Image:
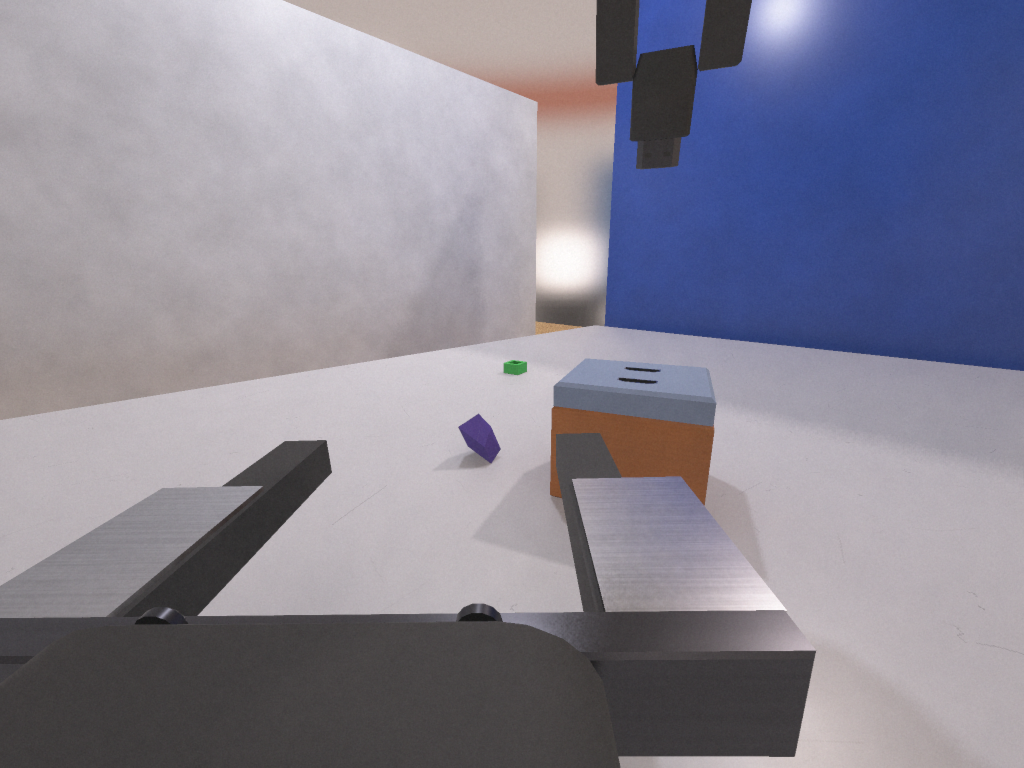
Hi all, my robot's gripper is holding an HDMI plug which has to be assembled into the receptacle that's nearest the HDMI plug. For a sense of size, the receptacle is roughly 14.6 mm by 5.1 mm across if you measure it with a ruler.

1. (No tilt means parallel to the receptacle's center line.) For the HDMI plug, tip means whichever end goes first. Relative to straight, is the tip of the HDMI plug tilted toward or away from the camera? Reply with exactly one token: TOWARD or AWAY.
AWAY
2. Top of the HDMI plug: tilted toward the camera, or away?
Toward
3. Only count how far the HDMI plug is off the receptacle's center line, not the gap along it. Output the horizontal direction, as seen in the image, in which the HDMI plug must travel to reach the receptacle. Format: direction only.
left
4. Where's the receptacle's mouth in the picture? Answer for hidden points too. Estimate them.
(637, 380)
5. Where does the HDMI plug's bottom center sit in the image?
(656, 167)
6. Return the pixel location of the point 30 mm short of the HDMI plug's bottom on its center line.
(666, 59)
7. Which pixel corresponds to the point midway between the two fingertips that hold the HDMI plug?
(664, 76)
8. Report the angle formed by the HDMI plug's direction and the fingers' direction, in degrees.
0°
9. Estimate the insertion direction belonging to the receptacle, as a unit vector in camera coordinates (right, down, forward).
[0.01, 0.97, 0.25]
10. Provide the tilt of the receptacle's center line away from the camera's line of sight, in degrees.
75°
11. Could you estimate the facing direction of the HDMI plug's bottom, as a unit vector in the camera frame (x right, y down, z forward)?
[0.11, 0.82, 0.56]
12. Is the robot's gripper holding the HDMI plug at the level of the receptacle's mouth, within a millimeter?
No
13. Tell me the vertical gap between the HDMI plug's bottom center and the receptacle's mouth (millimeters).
79 mm
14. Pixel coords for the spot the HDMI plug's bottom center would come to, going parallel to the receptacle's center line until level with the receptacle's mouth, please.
(640, 381)
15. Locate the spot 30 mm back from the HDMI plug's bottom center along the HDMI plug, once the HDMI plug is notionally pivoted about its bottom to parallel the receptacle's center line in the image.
(664, 68)
